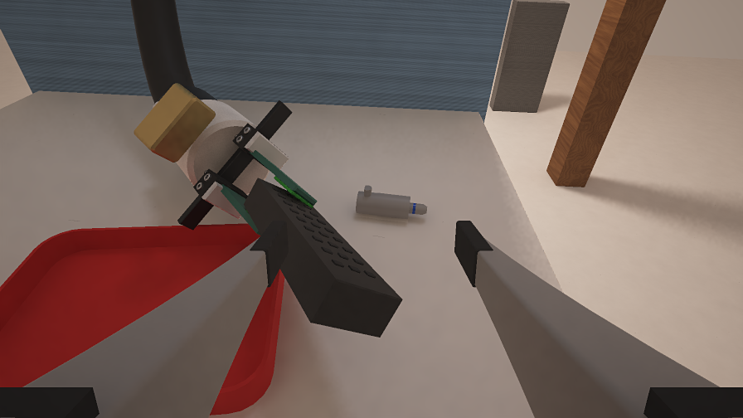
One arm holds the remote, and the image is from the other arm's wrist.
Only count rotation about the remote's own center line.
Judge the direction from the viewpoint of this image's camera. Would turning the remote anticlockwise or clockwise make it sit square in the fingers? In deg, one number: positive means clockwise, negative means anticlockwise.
13
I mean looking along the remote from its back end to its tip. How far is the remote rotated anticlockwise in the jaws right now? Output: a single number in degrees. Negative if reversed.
-13
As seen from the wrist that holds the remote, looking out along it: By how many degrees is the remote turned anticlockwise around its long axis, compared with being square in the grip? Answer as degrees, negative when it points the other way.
-13
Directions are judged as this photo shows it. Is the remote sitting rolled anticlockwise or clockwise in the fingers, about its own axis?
anticlockwise
